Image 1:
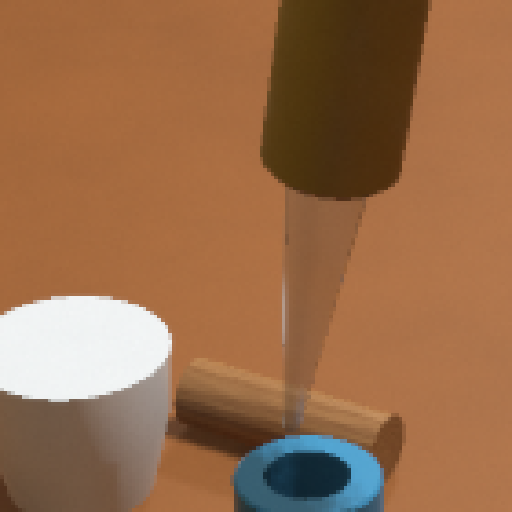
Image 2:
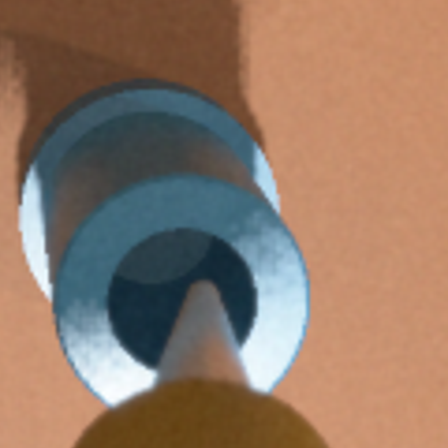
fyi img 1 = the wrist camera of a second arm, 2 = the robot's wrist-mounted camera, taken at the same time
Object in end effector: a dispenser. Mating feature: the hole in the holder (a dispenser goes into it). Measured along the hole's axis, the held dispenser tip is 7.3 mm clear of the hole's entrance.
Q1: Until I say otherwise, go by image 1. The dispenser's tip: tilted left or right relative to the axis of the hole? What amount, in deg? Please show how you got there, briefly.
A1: Tip at x=290, y=426
50 mm back along its center line: x=340, y=98
If it were straight, that would be at x=281, y=83
The difference has a component of 58.2 px right
At about 8.2 px/mm, that's 58.2 / 8.2 = 7.1 mm
Its back end leans asin(7.1 / 50) = 8° that way, so its tip points left
Answer: 8° left
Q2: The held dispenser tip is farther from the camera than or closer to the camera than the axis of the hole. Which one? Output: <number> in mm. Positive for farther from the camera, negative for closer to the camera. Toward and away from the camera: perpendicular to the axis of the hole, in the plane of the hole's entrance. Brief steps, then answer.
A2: Tip at x=290, y=426, hole at x=307, y=475
Gap along the axis ≈ 7.3 mm
Pushed straight in, it lands at x=292, y=471
Its miss has a component of 3.5 px farther from the camera
Scale that way ≈ 4.16 px/mm
Offset = 3.5 / 4.16 = 0.8 mm
Answer: 0.8
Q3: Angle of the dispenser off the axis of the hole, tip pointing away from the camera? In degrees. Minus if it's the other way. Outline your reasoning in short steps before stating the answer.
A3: If it were straight, the dispenser would be seen about 57° from end-on
It's seen about 54° from end-on
Its back end leans 57 - 54 = 3° closer to the camera, so its tip points farther from the camera
Answer: 3
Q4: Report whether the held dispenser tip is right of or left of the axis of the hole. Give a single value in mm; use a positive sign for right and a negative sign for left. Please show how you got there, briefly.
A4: Tip at x=290, y=426, hole at x=307, y=475
Gap along the axis ≈ 7.3 mm
Pushed straight in, it lands at x=292, y=471
Its miss has a component of 15.6 px left
Scale that way ≈ 7.44 px/mm
Offset = 15.6 / 7.44 = 2.1 mm
Answer: -2.1
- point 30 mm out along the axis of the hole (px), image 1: x=303, y=280
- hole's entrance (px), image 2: x=182, y=303
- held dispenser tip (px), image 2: x=202, y=295
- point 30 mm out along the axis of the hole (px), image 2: x=215, y=389
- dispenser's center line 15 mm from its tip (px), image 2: x=202, y=364
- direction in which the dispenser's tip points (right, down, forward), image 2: [-0.02, -0.37, 0.93]
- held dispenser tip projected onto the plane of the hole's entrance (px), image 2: x=195, y=277
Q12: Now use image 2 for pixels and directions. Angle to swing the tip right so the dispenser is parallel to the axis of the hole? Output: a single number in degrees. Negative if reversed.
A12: -5
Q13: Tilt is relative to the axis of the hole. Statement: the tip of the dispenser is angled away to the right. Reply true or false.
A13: true
